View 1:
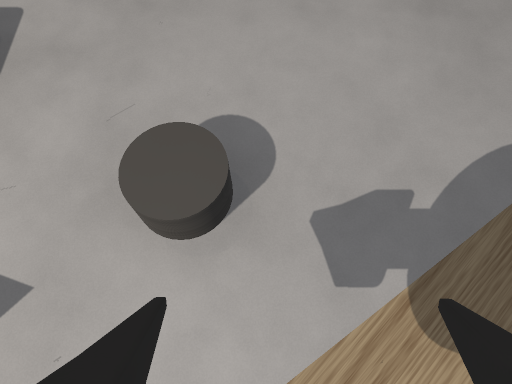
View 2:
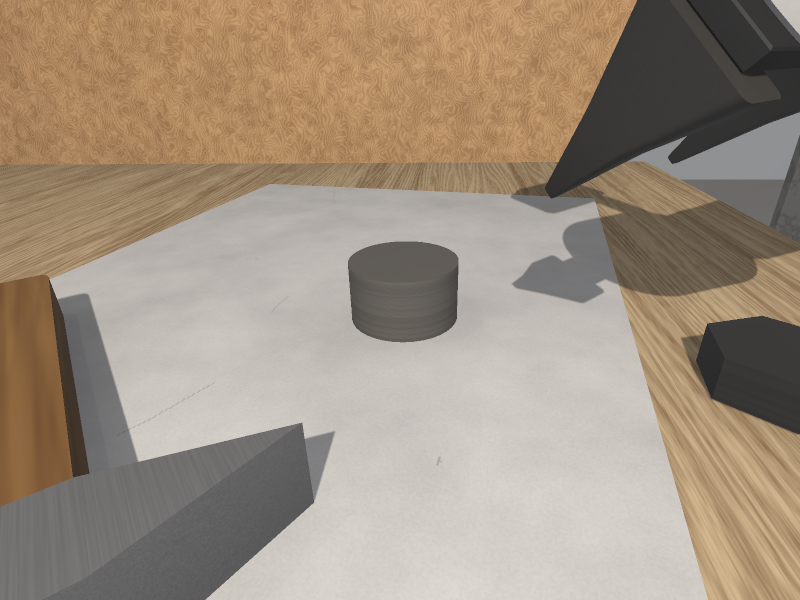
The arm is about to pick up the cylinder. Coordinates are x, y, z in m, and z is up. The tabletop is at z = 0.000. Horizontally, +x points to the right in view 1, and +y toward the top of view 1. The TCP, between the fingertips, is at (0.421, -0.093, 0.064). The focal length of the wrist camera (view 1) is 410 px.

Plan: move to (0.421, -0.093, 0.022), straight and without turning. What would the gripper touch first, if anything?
Nothing

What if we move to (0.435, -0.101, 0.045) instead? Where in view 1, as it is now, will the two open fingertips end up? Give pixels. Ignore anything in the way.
(222, 336) and (465, 338)

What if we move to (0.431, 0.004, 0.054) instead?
(217, 56) and (409, 54)

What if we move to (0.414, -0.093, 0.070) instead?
(134, 298) and (419, 299)

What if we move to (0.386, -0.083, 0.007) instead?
(115, 299) and (296, 300)
